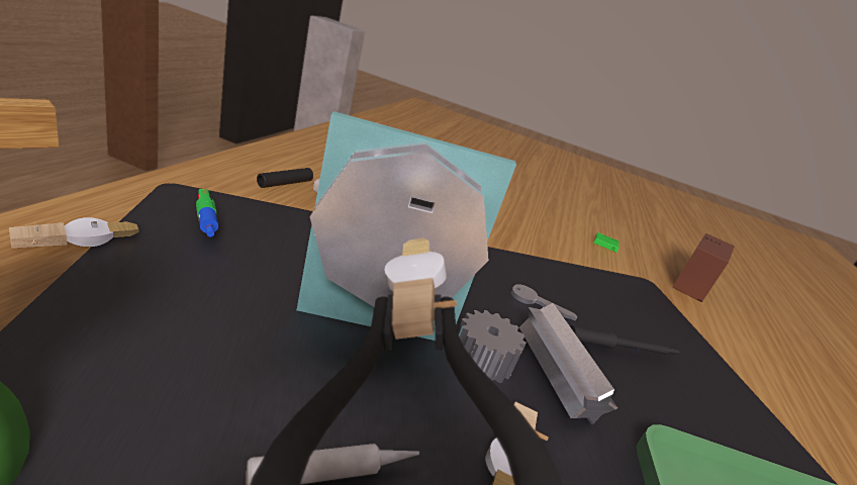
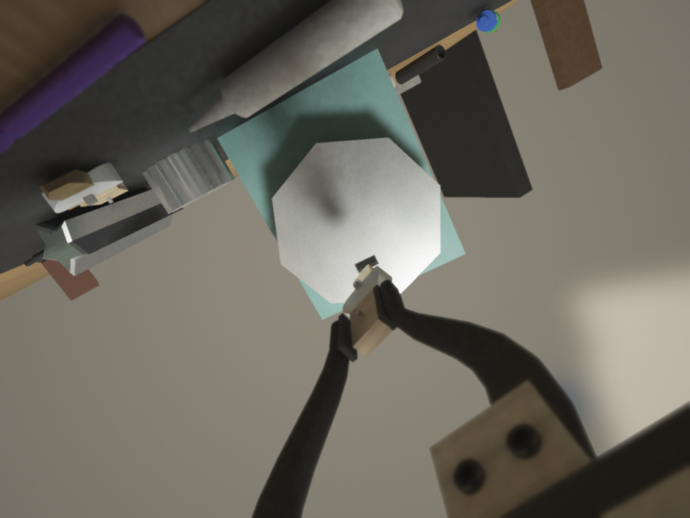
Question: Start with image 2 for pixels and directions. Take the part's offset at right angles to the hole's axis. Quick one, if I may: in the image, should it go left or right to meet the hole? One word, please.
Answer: right

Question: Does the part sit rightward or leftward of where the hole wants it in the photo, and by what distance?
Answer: Leftward, 2 mm

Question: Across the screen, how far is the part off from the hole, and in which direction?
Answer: 2 mm to the left

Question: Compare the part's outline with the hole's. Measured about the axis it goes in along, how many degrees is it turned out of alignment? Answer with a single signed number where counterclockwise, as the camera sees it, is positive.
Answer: +24.5 degrees

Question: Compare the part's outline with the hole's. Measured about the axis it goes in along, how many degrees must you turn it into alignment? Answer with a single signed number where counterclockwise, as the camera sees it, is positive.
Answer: -24.5 degrees

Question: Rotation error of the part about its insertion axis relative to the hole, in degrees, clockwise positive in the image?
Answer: -24.5

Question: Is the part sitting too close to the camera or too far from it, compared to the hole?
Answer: Too close

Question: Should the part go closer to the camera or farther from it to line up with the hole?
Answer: Farther

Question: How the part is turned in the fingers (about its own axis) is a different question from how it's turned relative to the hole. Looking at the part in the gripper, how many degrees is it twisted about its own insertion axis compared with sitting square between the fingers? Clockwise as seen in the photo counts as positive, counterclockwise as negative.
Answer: -9.0°

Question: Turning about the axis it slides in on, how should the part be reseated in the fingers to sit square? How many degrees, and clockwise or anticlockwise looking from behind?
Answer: 9.0 degrees clockwise

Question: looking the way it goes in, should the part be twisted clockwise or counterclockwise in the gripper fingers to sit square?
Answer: clockwise
